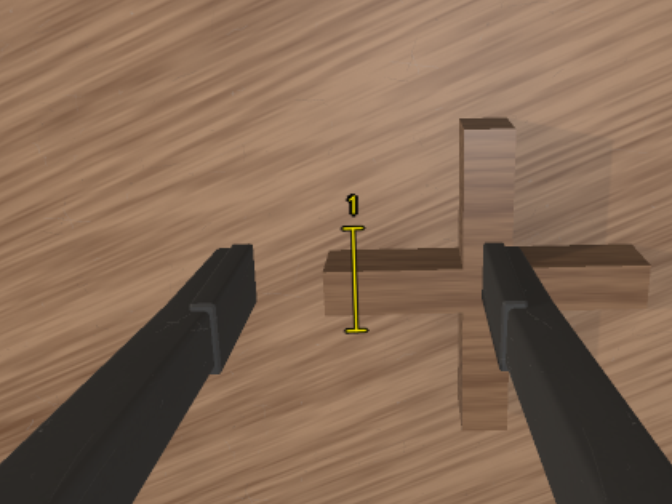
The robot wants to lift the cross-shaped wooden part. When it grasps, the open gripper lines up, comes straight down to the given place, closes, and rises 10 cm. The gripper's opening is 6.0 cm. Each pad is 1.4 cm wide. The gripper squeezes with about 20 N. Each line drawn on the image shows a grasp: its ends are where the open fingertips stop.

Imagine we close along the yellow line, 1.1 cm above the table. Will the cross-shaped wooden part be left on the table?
No.
